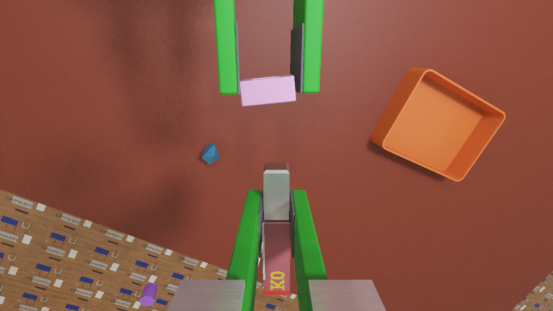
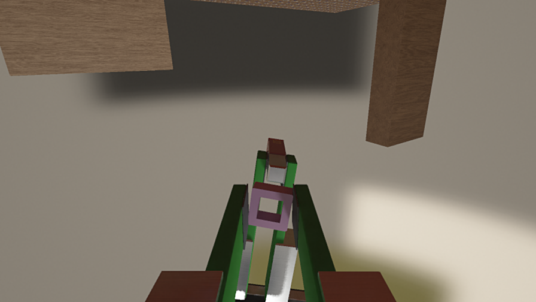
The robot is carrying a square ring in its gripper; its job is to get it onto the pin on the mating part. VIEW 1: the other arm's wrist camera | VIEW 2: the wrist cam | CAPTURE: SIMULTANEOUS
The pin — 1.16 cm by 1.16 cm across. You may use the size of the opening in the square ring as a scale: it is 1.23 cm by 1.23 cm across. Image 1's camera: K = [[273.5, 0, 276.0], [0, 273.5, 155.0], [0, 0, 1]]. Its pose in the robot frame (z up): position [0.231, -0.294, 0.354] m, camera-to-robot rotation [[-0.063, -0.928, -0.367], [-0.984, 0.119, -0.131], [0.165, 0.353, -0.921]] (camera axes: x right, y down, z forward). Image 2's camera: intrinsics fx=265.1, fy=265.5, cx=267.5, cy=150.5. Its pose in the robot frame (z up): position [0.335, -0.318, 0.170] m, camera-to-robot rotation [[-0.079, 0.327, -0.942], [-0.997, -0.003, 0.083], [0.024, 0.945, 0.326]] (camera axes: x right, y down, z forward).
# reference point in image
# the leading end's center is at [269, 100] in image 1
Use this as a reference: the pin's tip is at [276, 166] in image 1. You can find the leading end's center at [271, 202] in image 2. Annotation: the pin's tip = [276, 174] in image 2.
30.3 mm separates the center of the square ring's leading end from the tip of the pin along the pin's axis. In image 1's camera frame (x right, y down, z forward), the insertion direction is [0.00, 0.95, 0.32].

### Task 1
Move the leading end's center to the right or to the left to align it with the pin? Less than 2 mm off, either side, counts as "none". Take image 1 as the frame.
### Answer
right

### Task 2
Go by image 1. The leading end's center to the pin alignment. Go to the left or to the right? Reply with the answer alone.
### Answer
right

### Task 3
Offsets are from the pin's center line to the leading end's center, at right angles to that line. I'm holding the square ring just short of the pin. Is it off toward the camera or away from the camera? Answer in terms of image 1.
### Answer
It's off toward the camera.

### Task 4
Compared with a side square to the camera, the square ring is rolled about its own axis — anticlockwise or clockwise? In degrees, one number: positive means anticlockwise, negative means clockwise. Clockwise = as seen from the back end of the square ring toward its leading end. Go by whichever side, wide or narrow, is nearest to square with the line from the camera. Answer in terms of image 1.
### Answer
-2.1

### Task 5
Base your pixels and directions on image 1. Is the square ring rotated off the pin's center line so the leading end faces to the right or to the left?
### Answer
right

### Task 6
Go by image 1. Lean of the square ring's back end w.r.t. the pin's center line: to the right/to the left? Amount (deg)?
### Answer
5.8° left

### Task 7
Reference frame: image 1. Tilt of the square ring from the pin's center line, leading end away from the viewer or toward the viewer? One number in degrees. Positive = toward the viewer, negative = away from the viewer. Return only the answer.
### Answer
0.4

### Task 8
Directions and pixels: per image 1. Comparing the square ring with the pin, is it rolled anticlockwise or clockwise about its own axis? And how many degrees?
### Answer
0.1° anticlockwise

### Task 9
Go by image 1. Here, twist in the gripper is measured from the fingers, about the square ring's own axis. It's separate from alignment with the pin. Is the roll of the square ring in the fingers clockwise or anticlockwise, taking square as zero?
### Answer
clockwise
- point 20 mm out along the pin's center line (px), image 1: [276, 123]
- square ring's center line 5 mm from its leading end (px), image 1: [268, 88]
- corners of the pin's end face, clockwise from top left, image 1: [266, 162], [286, 162], [287, 170], [265, 170]
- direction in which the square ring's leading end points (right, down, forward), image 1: [0.10, 0.95, 0.31]
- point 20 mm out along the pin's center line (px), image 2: [277, 187]
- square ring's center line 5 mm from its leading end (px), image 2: [270, 206]
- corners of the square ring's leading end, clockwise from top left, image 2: [254, 180], [293, 187], [287, 222], [250, 215]
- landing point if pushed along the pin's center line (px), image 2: [271, 179]
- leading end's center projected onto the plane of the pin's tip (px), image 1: [270, 169]

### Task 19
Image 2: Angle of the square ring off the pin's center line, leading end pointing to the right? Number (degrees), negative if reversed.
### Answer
5.6

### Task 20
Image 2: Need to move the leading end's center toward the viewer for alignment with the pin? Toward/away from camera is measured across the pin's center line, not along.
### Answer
yes

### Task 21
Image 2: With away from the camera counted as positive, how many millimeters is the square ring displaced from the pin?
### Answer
3 mm
